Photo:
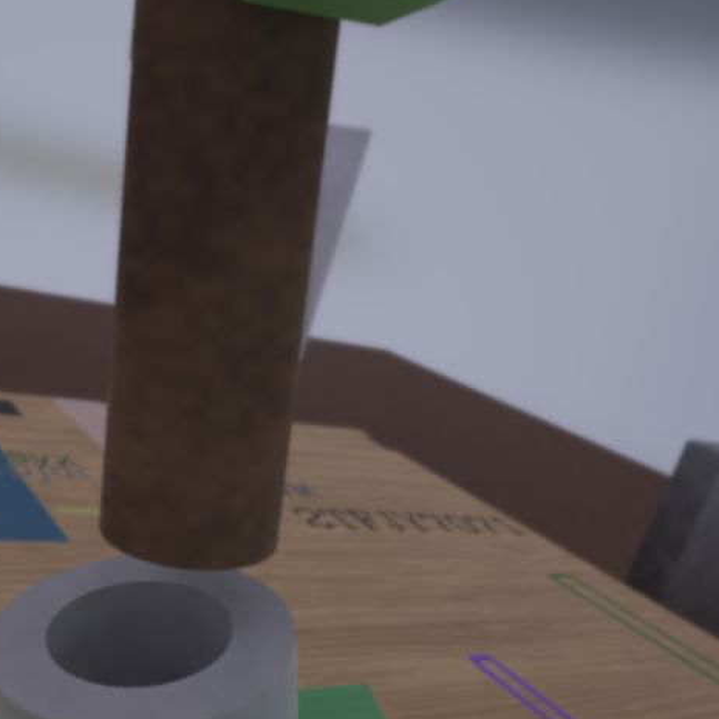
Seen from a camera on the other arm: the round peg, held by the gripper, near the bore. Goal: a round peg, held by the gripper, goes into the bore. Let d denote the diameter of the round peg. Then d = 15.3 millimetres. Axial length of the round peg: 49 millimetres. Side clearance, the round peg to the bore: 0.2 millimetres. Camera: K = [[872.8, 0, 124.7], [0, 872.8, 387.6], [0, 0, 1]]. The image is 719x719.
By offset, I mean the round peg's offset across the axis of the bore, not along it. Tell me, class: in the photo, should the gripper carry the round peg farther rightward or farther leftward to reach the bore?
It should carry it farther leftward.

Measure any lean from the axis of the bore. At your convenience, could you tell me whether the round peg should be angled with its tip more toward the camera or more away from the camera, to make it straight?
Away

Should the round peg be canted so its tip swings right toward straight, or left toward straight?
Right

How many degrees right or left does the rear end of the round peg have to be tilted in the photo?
8.3° left.

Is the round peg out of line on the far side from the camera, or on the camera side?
On the far side from the camera, 4.1 mm.

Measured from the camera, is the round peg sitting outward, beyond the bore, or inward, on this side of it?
Outward
